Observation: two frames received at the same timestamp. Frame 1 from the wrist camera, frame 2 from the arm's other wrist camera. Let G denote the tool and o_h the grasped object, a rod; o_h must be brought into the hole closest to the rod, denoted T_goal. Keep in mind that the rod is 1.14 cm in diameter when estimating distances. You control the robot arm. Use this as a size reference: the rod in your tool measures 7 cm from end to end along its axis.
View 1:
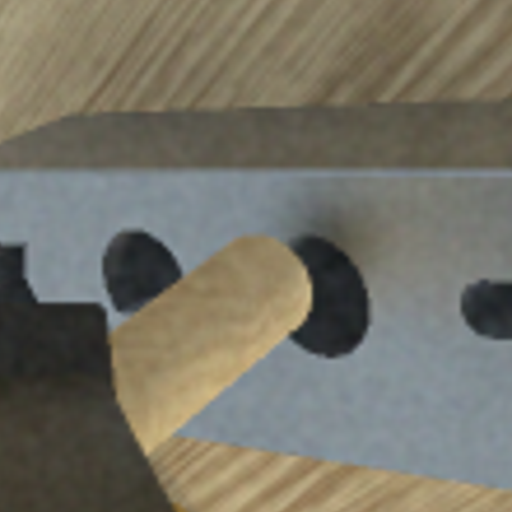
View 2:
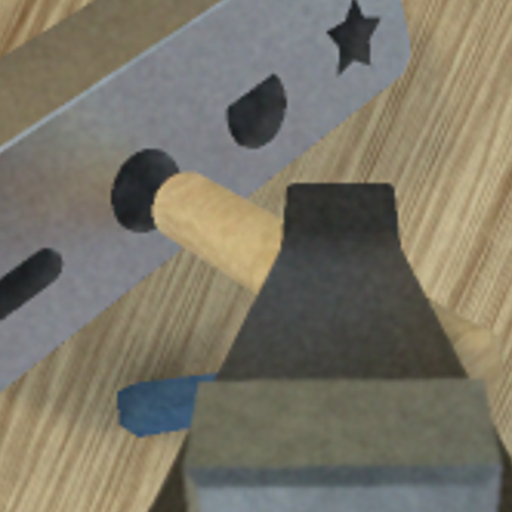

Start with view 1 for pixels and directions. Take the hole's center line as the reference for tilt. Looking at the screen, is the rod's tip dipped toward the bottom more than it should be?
No
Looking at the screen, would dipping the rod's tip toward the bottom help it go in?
Yes
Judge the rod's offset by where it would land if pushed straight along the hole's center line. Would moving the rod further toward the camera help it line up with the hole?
Yes
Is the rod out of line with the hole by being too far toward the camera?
No
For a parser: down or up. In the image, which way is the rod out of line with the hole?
up
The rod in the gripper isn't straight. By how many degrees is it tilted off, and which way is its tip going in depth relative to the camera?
6.3°, tip away from the camera
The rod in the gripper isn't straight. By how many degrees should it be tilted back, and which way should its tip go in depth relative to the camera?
6.3°, tip toward the camera
